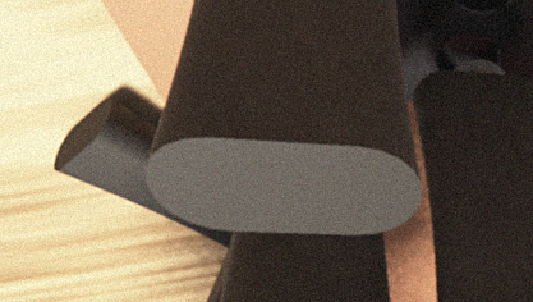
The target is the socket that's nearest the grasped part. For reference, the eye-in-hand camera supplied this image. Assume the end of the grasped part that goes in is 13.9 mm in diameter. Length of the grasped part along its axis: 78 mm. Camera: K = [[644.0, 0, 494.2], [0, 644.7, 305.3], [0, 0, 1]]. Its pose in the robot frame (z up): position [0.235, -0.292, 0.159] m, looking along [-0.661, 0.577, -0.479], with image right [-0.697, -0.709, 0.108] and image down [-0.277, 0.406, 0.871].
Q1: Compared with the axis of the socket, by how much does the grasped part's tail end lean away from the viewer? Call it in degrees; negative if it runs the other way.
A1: -2
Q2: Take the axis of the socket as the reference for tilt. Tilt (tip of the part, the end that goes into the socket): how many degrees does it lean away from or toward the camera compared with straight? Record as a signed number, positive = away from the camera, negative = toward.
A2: 2°
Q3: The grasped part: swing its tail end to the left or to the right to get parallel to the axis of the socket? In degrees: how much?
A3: 1 deg left
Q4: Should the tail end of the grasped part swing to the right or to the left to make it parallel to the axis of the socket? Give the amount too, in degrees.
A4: 1 deg left
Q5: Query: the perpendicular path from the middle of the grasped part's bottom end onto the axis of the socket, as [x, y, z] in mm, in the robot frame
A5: [1.1, 0.5, 0.0]
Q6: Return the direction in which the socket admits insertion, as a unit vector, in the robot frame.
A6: [0.00, 0.00, -1.00]
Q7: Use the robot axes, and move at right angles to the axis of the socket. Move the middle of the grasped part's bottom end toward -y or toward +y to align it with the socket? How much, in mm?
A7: 0.5 mm +y
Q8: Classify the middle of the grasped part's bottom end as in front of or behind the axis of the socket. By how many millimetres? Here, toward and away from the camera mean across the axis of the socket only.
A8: 0.6 mm behind
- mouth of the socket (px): (468, 61)
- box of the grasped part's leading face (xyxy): [446, 59, 505, 107]
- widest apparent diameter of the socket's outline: 63 px
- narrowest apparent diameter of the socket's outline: 51 px
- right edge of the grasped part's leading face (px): (505, 80)
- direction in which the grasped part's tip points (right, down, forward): [-0.12, -0.85, 0.51]
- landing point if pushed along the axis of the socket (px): (473, 62)
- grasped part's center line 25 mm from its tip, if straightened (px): (487, 170)
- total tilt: 2 deg
